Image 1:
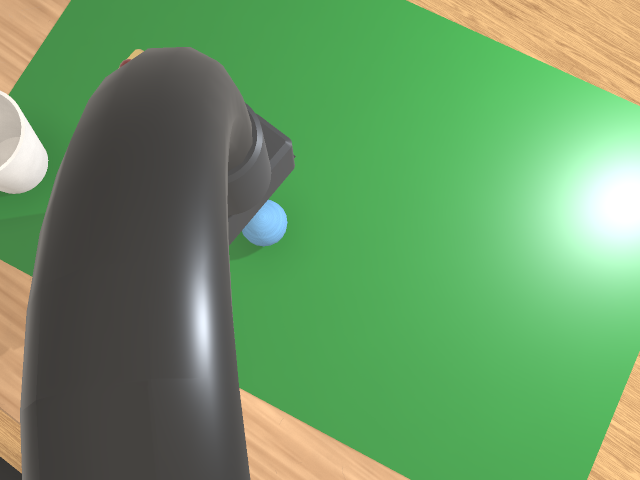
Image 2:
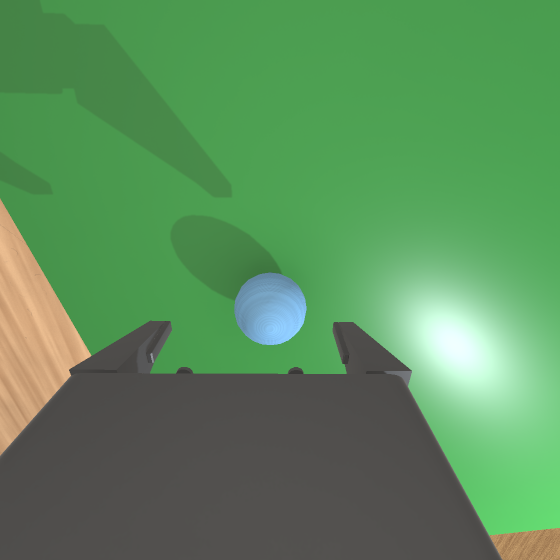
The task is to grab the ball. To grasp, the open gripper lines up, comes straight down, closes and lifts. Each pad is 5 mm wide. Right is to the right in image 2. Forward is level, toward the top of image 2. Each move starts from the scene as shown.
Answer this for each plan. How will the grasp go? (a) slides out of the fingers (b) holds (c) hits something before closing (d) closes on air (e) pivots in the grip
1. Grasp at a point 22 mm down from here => a
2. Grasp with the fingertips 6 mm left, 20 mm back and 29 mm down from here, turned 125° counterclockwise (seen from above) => a
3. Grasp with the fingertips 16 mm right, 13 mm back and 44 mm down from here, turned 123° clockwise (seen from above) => b
